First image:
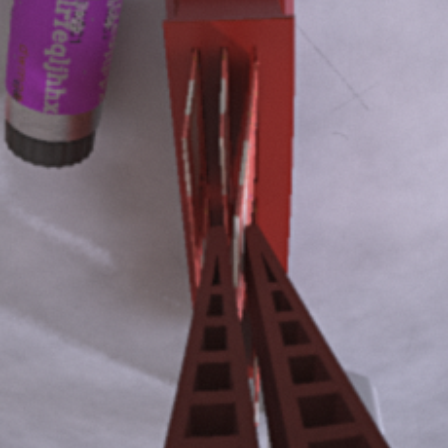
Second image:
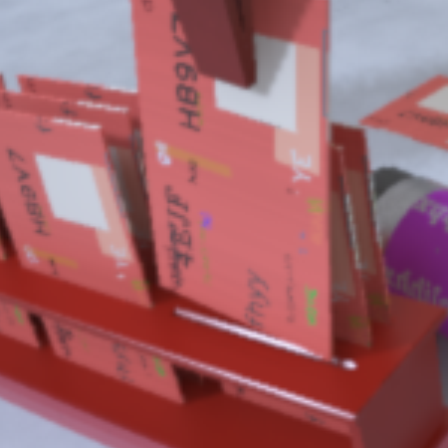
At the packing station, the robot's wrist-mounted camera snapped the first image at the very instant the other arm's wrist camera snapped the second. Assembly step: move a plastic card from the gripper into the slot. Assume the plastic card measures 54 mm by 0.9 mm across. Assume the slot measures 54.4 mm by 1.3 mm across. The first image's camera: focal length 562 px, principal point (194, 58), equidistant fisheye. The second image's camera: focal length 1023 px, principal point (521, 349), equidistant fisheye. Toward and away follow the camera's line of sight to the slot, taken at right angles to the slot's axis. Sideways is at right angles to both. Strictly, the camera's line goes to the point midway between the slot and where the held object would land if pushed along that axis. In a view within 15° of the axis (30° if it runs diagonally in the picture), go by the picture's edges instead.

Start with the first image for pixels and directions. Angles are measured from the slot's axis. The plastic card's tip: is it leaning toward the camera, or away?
away
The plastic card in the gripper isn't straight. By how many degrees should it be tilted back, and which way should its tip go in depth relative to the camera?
6°, tip toward the camera
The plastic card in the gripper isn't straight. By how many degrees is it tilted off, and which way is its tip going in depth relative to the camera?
6°, tip away from the camera
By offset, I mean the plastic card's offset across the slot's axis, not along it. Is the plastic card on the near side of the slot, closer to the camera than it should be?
No
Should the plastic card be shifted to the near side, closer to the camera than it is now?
Yes
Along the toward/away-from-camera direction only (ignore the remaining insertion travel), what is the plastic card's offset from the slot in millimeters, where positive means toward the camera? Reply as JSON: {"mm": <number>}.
{"mm": -4.0}
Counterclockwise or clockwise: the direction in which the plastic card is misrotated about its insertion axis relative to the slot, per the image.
clockwise
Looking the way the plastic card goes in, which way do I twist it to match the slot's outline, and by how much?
Counterclockwise, 2°
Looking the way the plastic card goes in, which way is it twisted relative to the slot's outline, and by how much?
Clockwise, 2°
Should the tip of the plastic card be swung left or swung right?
It should be swung left.
